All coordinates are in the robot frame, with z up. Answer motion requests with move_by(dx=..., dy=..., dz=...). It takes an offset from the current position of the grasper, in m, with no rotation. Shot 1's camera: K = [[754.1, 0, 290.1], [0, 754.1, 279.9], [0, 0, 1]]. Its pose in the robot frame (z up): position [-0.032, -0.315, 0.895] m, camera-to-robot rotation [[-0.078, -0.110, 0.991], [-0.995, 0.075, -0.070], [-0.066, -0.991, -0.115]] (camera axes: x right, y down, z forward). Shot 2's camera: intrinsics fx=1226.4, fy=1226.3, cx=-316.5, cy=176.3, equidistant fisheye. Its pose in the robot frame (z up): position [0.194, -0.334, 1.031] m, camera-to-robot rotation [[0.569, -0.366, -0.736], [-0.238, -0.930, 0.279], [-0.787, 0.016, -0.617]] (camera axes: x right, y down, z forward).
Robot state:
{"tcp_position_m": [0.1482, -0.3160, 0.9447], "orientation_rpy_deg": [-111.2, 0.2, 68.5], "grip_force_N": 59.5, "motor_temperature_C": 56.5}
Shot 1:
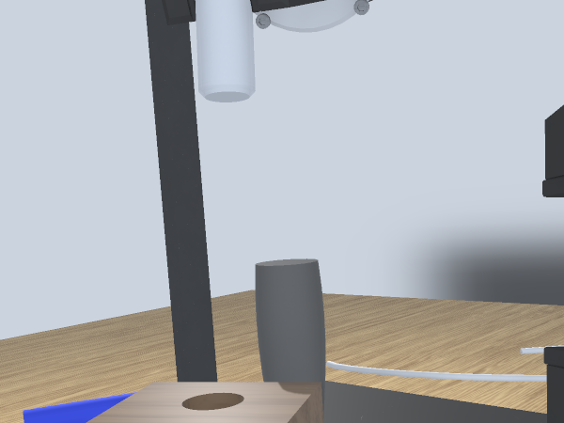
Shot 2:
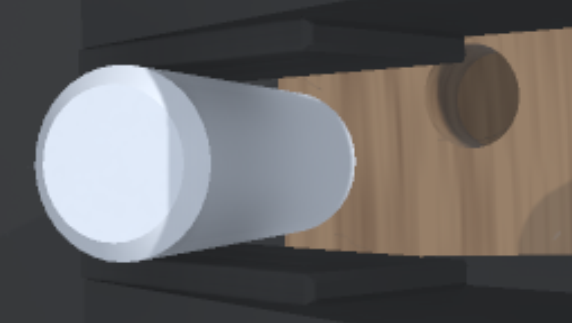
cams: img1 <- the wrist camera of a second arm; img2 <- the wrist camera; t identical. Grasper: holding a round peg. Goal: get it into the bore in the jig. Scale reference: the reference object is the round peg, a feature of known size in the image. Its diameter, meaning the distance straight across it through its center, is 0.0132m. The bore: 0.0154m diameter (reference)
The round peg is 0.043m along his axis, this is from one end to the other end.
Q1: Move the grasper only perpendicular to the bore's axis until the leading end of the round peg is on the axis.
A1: move_by(dx=0.0023, dy=0.0090, dz=0.0000)
